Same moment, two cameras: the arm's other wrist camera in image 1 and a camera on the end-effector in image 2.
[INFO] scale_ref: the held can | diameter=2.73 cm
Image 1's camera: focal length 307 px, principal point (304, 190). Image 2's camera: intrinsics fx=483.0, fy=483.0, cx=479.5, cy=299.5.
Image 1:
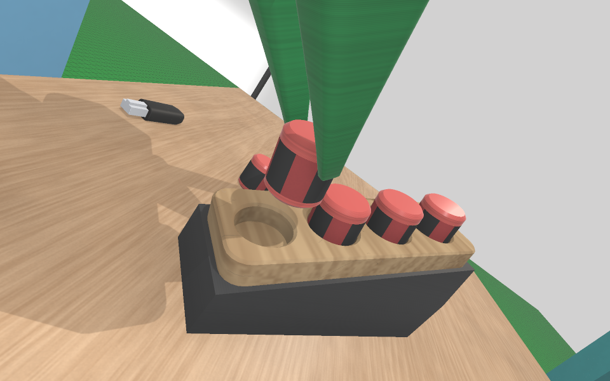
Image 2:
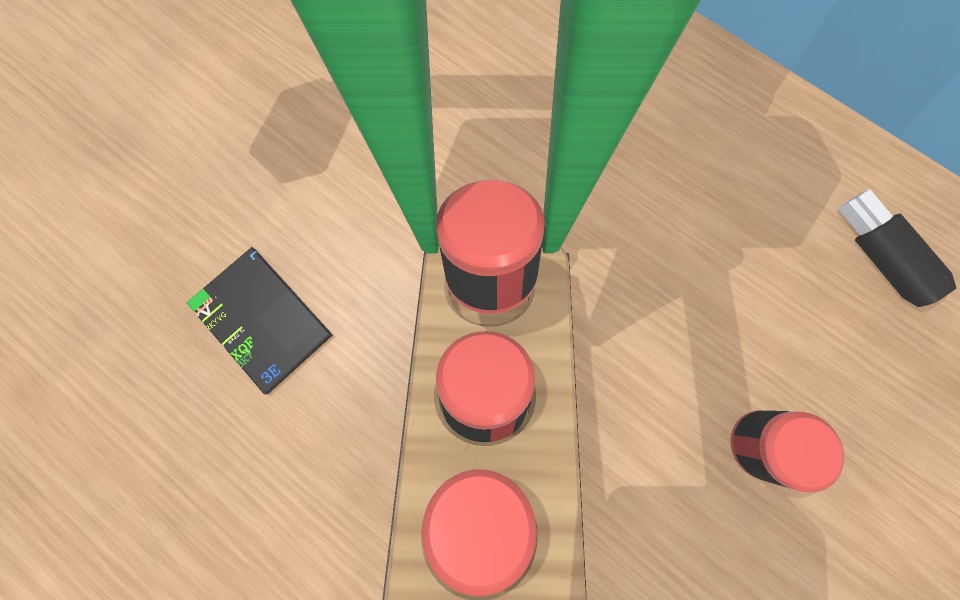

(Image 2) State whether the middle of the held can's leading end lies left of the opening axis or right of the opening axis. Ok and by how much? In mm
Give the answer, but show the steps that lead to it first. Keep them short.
Leading end at (491, 276), opening at (489, 285)
Gap along the axis ≈ 18.7 mm
Pushed straight in, it lands at (490, 304)
Its miss has a component of 1.5 px right
Scale that way ≈ 2.95 px/mm
Offset = 1.5 / 2.95 = 0.5 mm
Final answer: 0.5 mm right

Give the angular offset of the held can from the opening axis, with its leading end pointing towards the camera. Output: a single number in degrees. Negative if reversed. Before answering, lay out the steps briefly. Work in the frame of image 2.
If it were straight, the held can would be seen about 31° from end-on
It's seen about 30° from end-on
Its tail end leans 31 - 30 = 1° towards the camera, so its leading end points away from the camera
Final answer: -1

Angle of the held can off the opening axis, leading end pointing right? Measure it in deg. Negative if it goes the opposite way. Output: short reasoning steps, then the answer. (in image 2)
Leading end at (491, 276)
20 mm back along its center line: (490, 237)
If it were straight, that would be at (493, 236)
The difference has a component of 2.5 px left
At about 3.78 px/mm, that's 2.5 / 3.78 = 0.7 mm
Its tail end leans asin(0.7 / 20) = 2° that way, so its leading end points right
Final answer: 2

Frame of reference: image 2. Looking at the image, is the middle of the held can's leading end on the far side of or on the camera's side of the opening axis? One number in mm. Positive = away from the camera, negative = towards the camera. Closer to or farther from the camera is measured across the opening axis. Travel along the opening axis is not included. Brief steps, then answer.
Image 2: leading end at (491, 276), opening at (489, 285)
Image 1: leading end at (292, 191), opening at (265, 223)
Let g be the gap along the axis, d the offset away from image 2's camera, and s the offset to the right in image 2
s ≈ 0.5 mm
In image 2 it looks 2.9 mm out along the axis: 0.5 g + 0.87 d = 2.9
In image 1 it looks 17.3 mm out along the axis: 0.8 g - 0.29 d + 0.53 s = 17.3
Solving: g = 18.6 mm, d = -7.4 mm
Final answer: -7.4

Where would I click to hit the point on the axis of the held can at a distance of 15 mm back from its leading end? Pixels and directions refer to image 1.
(304, 163)

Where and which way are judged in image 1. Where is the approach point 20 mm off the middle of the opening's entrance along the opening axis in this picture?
(278, 188)

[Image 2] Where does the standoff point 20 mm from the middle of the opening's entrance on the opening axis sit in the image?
(490, 252)

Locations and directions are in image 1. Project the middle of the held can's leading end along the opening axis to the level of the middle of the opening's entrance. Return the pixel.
(279, 222)
